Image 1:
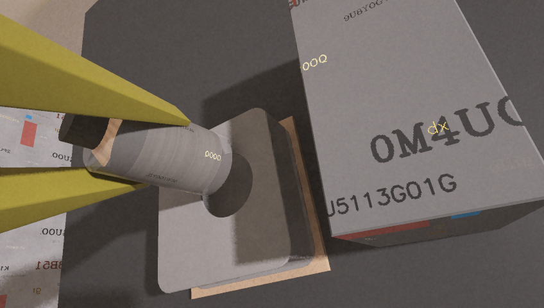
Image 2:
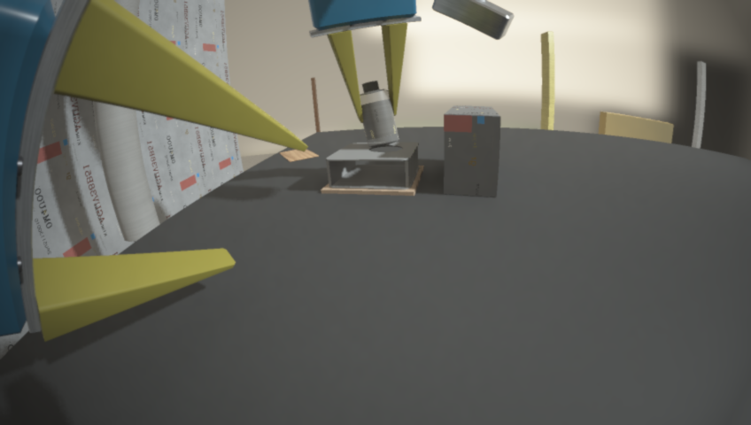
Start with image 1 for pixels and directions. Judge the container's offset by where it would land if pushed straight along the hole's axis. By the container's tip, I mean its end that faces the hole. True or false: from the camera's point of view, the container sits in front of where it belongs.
False
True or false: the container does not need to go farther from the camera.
True
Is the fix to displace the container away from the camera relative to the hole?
No
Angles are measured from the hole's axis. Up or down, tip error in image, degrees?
Up 4°
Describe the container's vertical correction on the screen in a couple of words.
Move it down
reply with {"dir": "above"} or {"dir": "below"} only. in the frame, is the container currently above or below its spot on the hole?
{"dir": "above"}
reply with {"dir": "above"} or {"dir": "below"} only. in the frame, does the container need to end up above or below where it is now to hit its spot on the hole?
{"dir": "below"}
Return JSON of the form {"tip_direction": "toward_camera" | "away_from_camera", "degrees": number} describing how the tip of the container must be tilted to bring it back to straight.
{"tip_direction": "away_from_camera", "degrees": 10}
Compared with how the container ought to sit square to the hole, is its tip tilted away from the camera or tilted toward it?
Toward it
